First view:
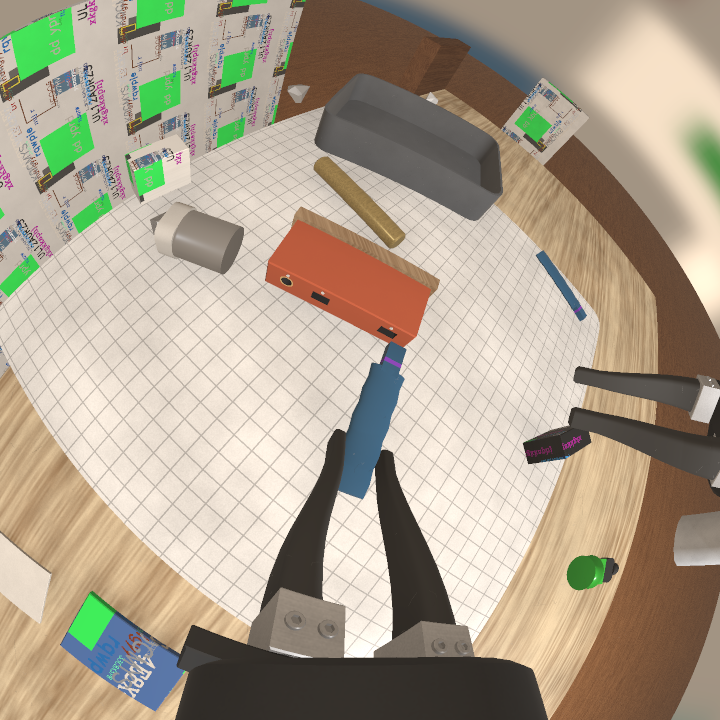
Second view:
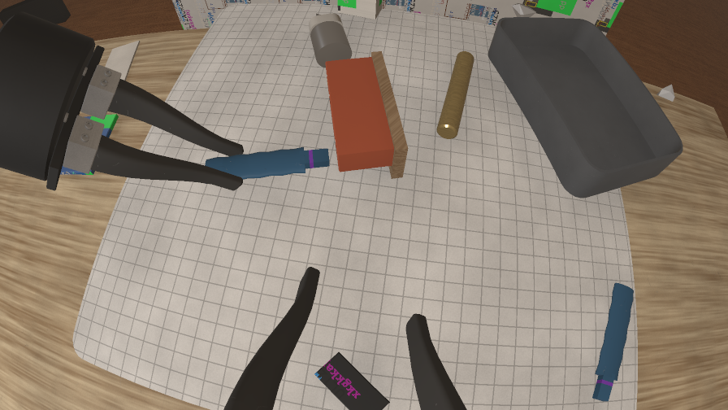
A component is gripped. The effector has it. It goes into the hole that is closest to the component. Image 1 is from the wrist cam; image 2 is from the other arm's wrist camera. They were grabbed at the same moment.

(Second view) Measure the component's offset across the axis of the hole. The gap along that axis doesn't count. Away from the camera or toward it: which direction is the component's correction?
Away from the camera.
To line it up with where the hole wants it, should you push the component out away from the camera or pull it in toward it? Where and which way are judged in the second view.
Push out
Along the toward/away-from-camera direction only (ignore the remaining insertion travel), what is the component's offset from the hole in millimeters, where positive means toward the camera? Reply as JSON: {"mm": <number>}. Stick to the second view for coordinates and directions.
{"mm": 4.5}
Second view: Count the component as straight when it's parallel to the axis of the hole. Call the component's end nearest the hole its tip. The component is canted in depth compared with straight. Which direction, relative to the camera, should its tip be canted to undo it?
Toward the camera
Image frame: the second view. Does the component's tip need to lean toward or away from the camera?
It needs to lean toward the camera.
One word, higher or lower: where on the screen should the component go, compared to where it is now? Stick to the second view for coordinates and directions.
higher
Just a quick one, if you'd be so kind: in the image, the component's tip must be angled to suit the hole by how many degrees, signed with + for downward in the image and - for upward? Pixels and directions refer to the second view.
-2°
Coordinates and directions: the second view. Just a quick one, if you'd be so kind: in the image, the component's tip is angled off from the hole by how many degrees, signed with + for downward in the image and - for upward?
+2°
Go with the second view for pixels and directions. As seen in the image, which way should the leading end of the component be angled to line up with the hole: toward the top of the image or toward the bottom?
top
